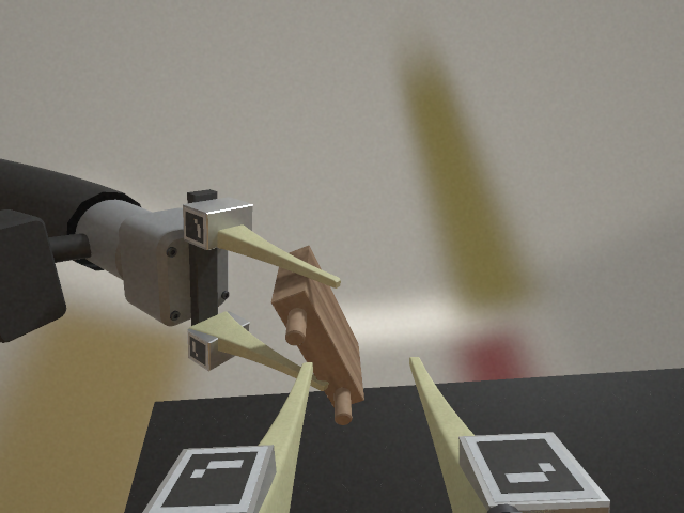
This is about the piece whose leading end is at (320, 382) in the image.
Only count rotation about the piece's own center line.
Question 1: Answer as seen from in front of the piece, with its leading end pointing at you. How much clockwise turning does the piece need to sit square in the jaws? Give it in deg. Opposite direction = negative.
29
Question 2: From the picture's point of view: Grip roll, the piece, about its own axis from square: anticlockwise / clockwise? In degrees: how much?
anticlockwise, 29°
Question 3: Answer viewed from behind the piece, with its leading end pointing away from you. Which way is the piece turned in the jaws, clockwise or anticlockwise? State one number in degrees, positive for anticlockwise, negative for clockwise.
-29
